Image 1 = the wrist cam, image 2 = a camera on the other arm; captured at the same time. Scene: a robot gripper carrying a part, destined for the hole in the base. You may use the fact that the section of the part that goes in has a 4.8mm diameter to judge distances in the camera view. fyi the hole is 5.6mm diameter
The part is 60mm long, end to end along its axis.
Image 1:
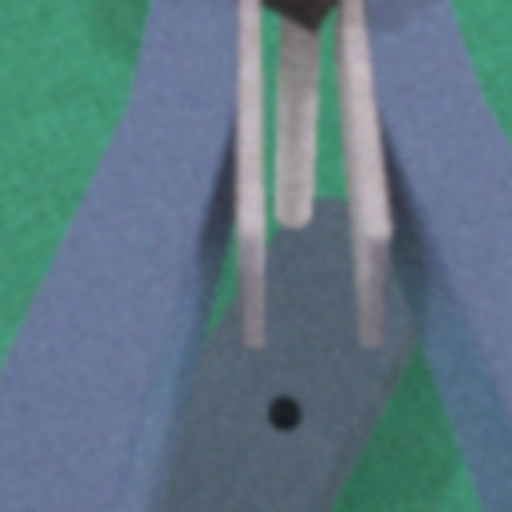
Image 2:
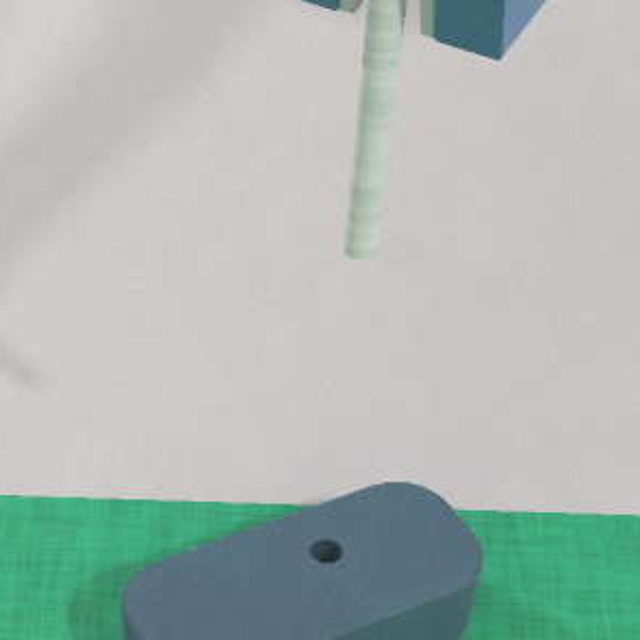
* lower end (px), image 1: [293, 211]
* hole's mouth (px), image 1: [285, 412]
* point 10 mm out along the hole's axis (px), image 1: [285, 385]
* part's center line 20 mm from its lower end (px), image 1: [296, 127]
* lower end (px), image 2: [359, 250]
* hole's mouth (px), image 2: [326, 550]
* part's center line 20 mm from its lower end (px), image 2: [373, 126]
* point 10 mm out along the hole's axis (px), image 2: [331, 509]
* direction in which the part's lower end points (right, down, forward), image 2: [0.01, 0.63, 0.77]
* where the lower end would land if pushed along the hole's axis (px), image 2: [324, 549]
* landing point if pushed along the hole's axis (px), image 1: [287, 412]
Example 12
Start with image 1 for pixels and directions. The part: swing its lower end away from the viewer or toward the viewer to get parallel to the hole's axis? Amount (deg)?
0°
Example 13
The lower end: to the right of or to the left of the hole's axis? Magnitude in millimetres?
right, 0.3 mm
